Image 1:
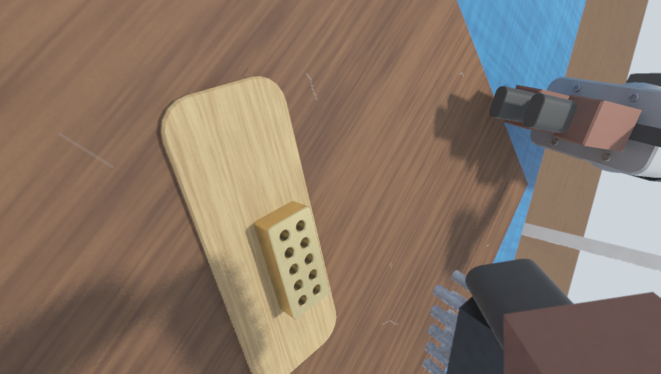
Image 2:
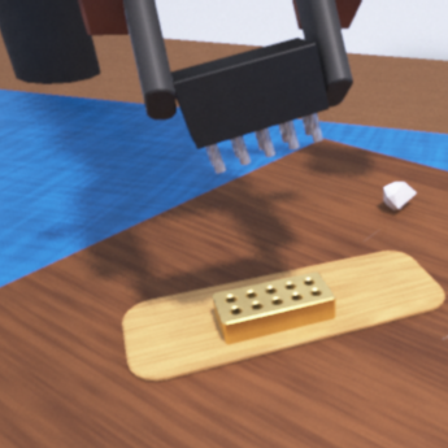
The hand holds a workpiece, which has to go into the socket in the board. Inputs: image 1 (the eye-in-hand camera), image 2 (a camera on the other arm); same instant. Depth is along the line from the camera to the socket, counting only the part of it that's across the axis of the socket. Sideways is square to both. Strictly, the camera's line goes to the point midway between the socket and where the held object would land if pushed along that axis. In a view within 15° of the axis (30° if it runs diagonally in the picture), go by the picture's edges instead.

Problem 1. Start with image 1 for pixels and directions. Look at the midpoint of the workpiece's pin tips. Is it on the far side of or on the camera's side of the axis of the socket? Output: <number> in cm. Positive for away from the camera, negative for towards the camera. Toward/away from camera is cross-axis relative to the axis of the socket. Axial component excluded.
0.3
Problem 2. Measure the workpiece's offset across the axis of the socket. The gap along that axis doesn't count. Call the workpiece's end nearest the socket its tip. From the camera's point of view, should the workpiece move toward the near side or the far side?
Toward the near side.
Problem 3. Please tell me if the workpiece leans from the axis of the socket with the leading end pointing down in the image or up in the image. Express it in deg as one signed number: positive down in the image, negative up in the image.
-10
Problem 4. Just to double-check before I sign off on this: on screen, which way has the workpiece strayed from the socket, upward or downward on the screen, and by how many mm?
Upward, 5 mm
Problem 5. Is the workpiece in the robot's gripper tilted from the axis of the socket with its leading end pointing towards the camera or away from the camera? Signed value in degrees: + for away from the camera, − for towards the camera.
-6
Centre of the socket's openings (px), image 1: x=302, y=264
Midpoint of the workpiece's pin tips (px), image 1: x=439, y=320
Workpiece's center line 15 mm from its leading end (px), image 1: x=485, y=355
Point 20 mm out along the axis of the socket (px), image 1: x=335, y=282
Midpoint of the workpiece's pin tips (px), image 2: x=267, y=151
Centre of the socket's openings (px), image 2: x=274, y=295
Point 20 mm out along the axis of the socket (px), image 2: x=270, y=251
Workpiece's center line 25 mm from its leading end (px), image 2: x=242, y=68
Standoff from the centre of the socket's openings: 6.0 cm
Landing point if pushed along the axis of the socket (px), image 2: x=279, y=303
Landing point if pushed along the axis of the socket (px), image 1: x=312, y=256
